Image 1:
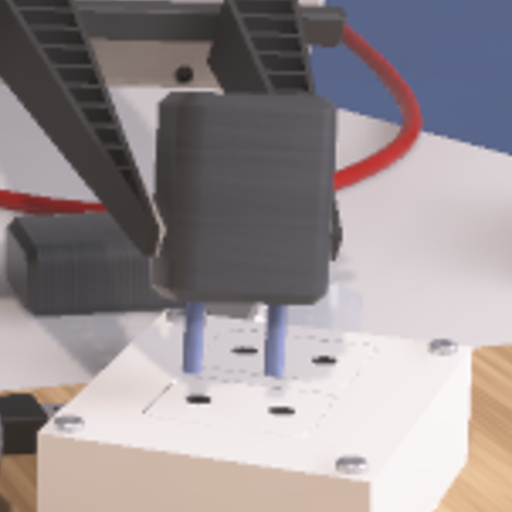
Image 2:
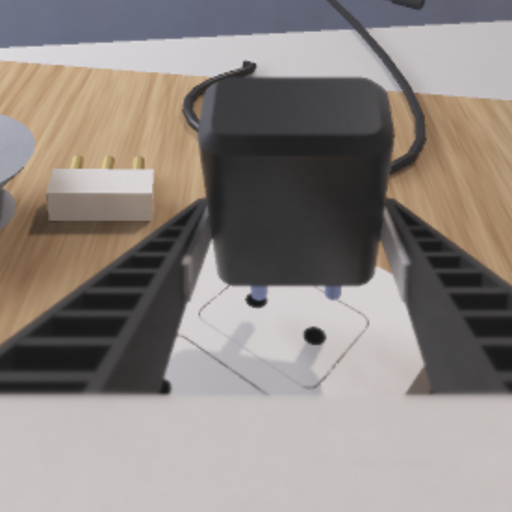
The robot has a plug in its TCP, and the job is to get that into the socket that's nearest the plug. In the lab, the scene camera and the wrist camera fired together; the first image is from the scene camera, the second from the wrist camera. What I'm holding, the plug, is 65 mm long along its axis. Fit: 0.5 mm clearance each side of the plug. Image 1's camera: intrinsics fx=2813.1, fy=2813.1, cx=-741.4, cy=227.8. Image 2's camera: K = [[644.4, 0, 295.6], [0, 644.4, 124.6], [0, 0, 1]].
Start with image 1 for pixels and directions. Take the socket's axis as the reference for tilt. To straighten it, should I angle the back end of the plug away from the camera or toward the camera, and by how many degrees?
Toward the camera, 14.3 degrees
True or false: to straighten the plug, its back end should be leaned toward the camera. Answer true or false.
true
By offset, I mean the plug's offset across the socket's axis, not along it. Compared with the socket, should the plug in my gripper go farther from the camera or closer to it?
It should go farther from the camera.
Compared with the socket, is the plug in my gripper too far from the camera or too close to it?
It's too close to the camera.
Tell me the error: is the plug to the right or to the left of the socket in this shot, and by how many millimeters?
To the left, 1.7 millimeters
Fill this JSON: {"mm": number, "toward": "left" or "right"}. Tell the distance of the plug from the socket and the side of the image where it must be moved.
{"mm": 1.7, "toward": "right"}
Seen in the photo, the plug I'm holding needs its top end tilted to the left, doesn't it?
Yes
